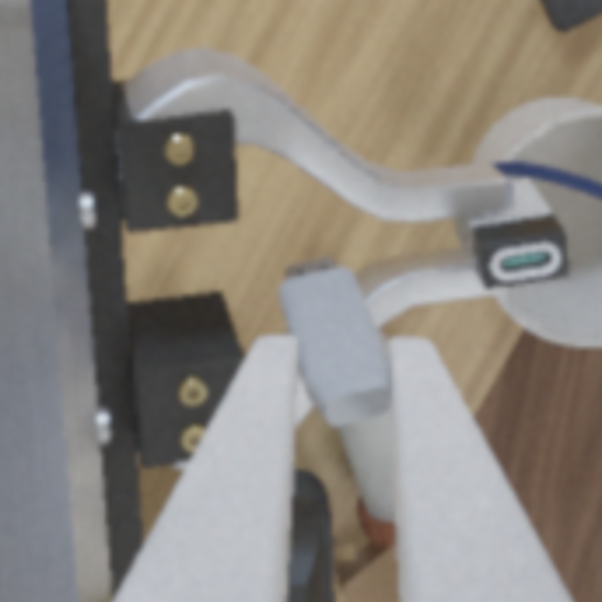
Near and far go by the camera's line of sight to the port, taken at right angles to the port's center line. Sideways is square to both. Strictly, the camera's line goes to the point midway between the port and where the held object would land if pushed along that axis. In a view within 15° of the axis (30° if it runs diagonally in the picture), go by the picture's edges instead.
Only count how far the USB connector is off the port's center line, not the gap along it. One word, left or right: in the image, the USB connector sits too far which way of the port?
left

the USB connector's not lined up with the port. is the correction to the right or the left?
to the right

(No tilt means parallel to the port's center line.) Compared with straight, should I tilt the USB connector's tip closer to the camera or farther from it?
Farther from the camera.

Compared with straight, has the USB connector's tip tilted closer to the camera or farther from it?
Closer to the camera.

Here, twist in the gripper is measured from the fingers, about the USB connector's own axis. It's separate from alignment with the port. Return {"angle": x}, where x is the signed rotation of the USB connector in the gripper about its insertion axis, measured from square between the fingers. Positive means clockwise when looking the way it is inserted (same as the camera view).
{"angle": -9}

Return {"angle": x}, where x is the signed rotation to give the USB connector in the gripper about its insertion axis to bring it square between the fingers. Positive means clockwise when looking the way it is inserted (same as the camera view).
{"angle": 9}

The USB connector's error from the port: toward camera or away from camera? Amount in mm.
Toward camera, 13.7 mm.

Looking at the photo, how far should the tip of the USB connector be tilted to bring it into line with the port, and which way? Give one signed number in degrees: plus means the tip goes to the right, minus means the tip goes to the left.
3°

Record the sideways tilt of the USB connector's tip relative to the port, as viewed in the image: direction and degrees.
Left, 3°

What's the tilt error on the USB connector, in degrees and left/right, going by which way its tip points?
3° left
